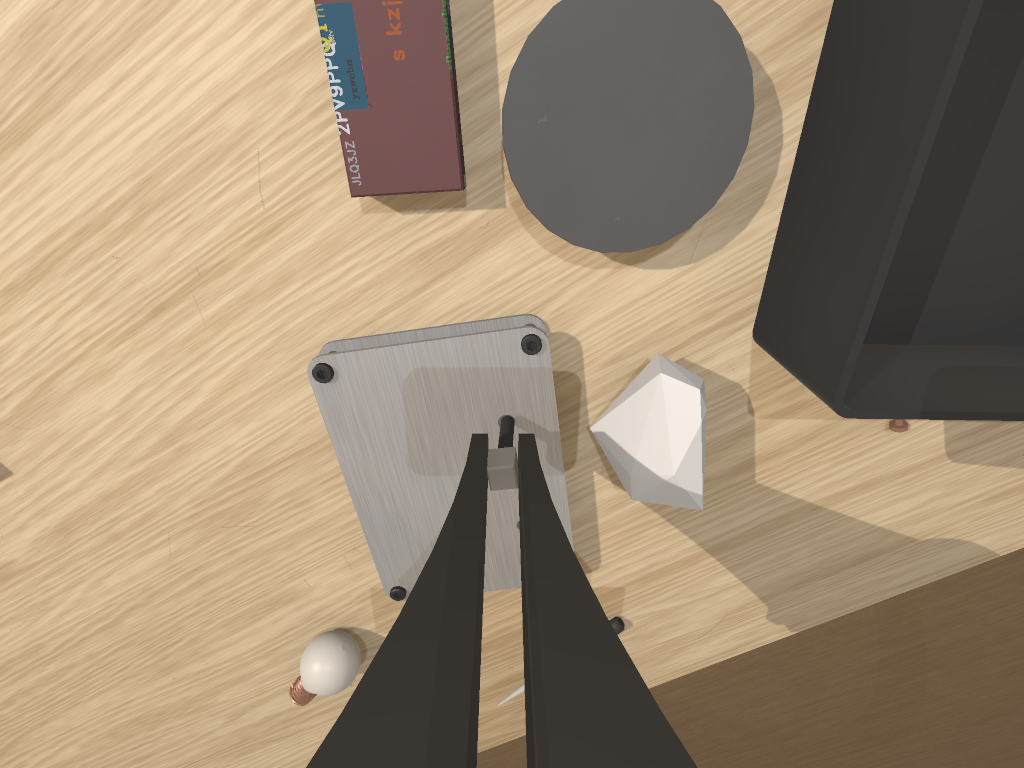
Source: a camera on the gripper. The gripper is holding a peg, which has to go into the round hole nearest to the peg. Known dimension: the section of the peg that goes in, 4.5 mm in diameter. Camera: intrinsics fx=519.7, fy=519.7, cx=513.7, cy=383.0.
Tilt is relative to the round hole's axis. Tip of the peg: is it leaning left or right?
Right.

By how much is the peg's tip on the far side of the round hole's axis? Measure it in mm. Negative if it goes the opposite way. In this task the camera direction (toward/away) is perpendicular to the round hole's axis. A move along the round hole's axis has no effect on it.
-2.9

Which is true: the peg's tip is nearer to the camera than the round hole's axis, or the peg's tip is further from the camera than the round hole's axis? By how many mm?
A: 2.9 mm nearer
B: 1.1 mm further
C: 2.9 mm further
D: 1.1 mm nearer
A

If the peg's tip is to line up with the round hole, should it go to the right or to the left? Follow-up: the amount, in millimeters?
0.4 mm left
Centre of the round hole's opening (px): (506, 422)
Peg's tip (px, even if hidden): (507, 420)
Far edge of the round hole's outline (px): (506, 429)
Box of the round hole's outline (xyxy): [498, 415, 515, 429]
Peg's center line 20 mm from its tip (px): (504, 455)
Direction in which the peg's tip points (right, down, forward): [0.04, -0.44, 0.89]
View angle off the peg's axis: 31 deg
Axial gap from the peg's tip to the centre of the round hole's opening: 3.7 mm
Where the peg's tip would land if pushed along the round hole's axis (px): (507, 415)
